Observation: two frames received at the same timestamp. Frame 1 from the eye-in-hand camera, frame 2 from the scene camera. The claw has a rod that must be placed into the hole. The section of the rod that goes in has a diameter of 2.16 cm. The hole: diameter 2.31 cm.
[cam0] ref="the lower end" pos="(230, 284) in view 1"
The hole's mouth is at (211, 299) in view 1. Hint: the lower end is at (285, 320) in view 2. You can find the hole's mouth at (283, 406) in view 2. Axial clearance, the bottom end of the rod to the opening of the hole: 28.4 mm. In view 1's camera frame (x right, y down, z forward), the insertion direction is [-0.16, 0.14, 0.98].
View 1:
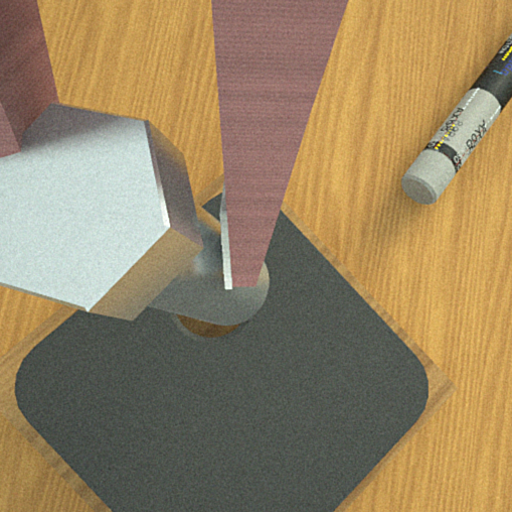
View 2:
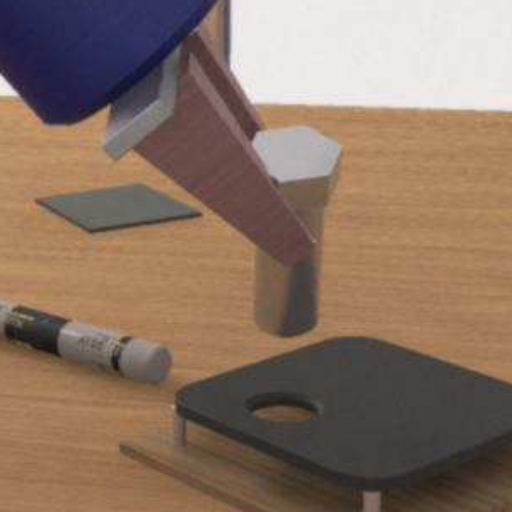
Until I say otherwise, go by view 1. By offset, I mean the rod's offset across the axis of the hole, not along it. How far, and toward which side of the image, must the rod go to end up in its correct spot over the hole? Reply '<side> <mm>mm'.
left 5mm
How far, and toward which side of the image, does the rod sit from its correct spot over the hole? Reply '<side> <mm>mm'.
right 5mm
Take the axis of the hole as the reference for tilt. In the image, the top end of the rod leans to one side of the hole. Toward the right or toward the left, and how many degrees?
Toward the left, 21°
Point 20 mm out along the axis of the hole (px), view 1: (211, 289)
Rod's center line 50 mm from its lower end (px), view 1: (129, 233)
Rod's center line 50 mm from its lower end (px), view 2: (290, 195)
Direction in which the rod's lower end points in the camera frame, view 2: [0.05, 0.74, 0.67]
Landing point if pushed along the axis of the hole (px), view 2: (283, 400)
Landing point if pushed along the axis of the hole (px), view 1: (227, 300)
